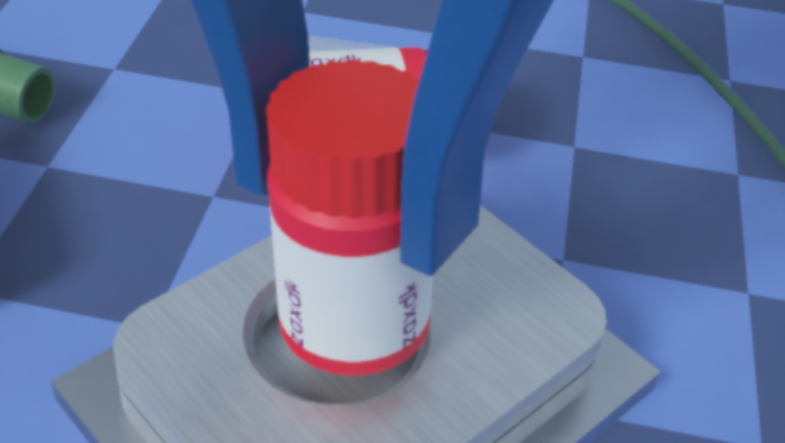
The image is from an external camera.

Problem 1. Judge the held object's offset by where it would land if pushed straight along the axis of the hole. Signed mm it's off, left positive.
-3 mm
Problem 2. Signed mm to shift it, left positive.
3 mm
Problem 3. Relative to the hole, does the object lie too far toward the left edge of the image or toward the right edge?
It lies too far toward the right edge.
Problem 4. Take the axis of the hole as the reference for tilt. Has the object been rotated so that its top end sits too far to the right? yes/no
no
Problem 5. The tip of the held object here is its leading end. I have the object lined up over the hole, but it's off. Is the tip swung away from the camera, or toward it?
Toward the camera.
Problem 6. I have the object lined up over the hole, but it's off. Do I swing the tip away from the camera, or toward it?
Away from the camera.
